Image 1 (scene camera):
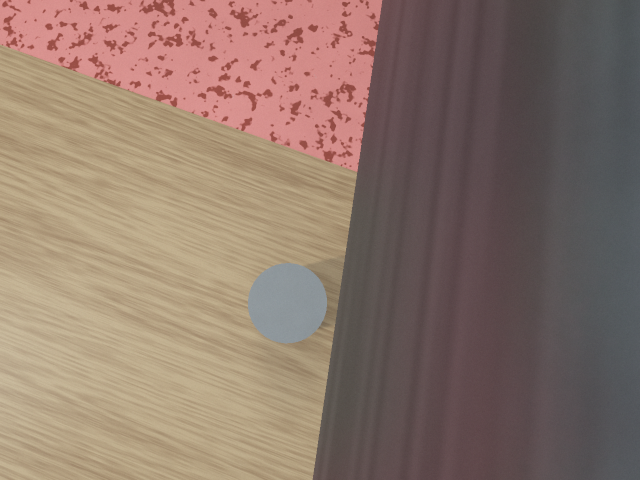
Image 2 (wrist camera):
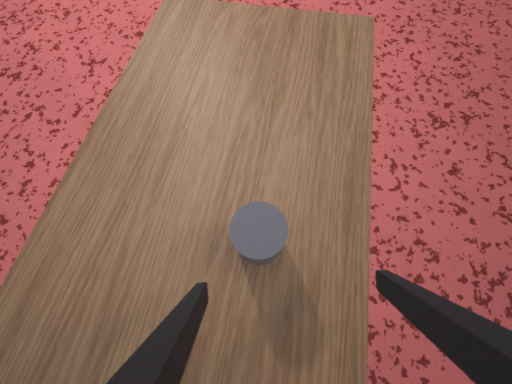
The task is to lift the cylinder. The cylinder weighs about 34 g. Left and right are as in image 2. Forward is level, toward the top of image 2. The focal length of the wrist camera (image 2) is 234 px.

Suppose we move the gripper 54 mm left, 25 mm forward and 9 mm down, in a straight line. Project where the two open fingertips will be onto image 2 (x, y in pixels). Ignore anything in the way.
(126, 245) and (271, 235)

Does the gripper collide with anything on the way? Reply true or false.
true

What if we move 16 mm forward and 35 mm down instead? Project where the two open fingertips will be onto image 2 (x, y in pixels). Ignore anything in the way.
(220, 264) and (348, 255)
